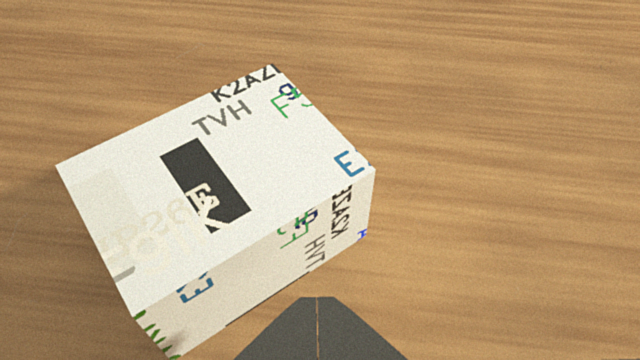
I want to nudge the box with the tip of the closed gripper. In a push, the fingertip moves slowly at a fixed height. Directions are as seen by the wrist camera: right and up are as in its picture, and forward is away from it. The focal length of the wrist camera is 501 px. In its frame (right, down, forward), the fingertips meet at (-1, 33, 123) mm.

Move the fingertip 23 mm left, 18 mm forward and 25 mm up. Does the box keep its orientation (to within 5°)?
Yes.
